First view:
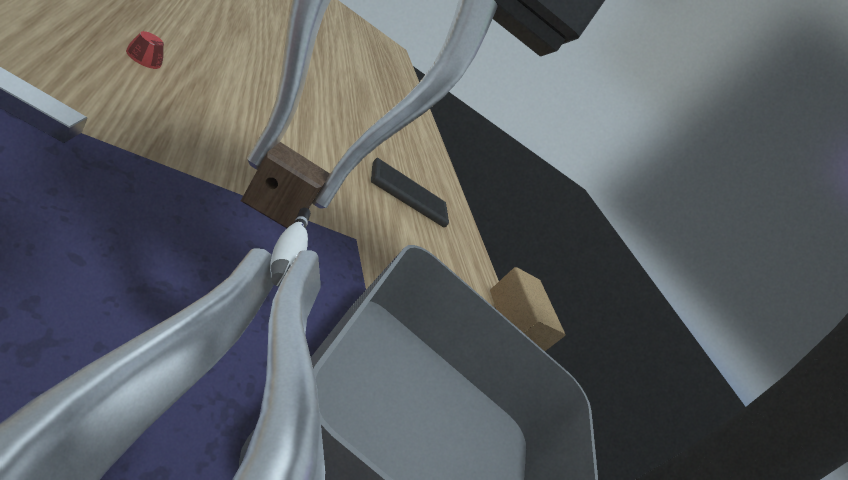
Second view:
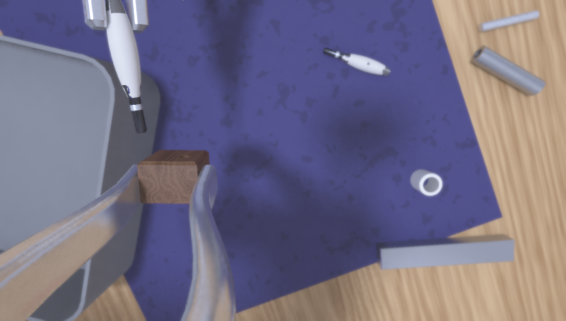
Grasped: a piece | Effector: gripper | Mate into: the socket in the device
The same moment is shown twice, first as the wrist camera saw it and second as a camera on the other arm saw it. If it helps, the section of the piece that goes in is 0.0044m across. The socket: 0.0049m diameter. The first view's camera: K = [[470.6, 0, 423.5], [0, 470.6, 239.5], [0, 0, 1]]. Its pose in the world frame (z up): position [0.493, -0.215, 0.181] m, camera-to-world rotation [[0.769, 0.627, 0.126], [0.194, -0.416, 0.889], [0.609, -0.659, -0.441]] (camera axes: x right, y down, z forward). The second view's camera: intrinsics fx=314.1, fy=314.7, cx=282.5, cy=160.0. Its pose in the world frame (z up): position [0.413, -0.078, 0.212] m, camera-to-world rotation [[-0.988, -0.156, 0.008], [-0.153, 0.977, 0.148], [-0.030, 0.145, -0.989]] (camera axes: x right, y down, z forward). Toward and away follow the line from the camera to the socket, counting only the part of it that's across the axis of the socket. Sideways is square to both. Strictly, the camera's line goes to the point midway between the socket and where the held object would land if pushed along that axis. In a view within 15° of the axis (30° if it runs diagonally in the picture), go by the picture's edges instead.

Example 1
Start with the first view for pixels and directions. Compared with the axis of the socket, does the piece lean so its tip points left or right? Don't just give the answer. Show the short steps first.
Tip at (305, 212)
50 mm back along its center line: (279, 278)
If it were straight, that would be at (259, 278)
The difference has a component of 19.5 px right
At about 3.54 px/mm, that's 19.5 / 3.54 = 5.5 mm
Its rear end leans asin(5.5 / 50) = 6° that way, so its tip points left
=> Left

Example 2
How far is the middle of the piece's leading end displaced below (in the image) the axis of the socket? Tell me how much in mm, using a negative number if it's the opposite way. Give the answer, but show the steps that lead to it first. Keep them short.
Tip at (305, 212), socket at (271, 183)
Gap along the axis ≈ 10.8 mm
Pushed straight in, it lands at (312, 202)
Its miss has a component of 18.5 px down in the image
Scale that way ≈ 2.42 px/mm
Offset = 18.5 / 2.42 = 7.6 mm
=> 7.6
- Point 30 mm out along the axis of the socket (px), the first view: (243, 211)
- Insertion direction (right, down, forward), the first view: [0.03, -0.43, 0.90]
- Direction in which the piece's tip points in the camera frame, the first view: [-0.08, -0.43, 0.90]
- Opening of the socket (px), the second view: (185, 156)
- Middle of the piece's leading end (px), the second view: (141, 132)
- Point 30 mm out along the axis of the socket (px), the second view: (180, 85)
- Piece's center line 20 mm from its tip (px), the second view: (131, 83)
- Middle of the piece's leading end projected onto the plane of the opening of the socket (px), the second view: (144, 157)
